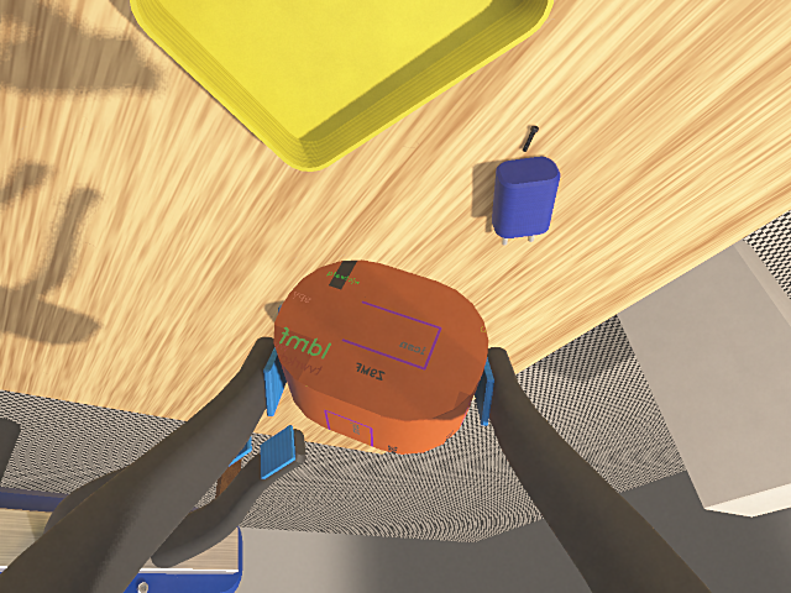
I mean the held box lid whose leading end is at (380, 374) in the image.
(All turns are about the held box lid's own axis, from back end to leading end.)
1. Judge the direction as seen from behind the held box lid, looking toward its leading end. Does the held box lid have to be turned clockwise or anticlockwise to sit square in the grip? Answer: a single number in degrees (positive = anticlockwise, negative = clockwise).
19

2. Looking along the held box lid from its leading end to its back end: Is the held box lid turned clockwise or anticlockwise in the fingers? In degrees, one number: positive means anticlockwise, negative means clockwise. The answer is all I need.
19

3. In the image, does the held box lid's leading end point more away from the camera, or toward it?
away

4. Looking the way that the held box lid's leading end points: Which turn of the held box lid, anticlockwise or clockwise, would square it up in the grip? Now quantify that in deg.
19° anticlockwise
